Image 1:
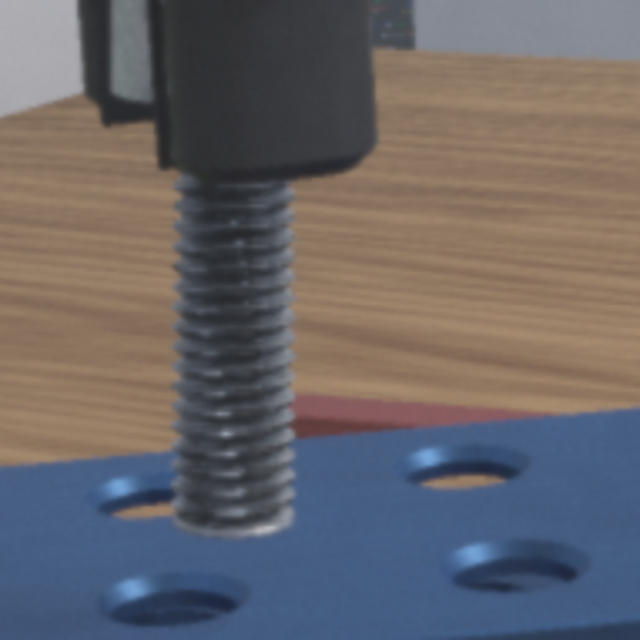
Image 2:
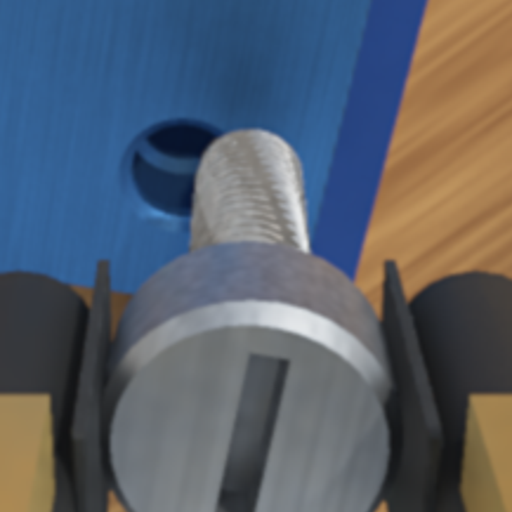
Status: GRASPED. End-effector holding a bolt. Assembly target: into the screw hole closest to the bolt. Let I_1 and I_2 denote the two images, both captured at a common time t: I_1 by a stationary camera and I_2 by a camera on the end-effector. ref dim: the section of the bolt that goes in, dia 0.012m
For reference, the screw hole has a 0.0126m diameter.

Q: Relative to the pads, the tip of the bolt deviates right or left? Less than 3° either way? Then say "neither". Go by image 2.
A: neither
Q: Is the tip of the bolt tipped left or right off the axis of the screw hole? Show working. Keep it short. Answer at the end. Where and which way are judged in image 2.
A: Tip at (249, 176)
50 mm back along its center line: (249, 425)
If it were straight, that would be at (270, 472)
The difference has a component of 20.9 px left
At about 13.15 px/mm, that's 20.9 / 13.15 = 1.6 mm
Its back end leans asin(1.6 / 50) = 2° that way, so its tip points right
Answer: right
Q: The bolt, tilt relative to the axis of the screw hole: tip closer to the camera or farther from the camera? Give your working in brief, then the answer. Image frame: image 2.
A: If it were straight, the bolt would be seen about 27° from end-on
It's seen about 22° from end-on
Its back end leans 27 - 22 = 5° closer to the camera, so its tip points farther from the camera
Answer: farther
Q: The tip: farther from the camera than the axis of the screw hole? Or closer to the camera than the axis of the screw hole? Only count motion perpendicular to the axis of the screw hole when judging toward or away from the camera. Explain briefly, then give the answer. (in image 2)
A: Image 2: tip at (249, 176), screw hole at (182, 176)
Image 1: tip at (232, 524), screw hole at (172, 598)
Let g be the gap along the axis, d the offset away from image 2's camera, and s the offset to the right in image 2
s ≈ 7.8 mm
In image 2 it looks -0.3 mm out along the axis: 0.45 g + 0.89 d - 0.05 s = -0.3
In image 1 it looks 6.5 mm out along the axis: 0.94 g - 0.08 d - 0.32 s = 6.5
Solving: g = 9.2 mm, d = -4.5 mm
Answer: closer
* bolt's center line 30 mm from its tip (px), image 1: (234, 213)
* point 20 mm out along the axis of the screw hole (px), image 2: (179, 261)
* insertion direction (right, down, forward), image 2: [0.00, -0.38, 0.93]
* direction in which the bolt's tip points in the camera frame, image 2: [0.03, -0.30, 0.95]
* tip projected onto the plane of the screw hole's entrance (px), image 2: (247, 141)
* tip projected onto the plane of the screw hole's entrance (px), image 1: (239, 616)
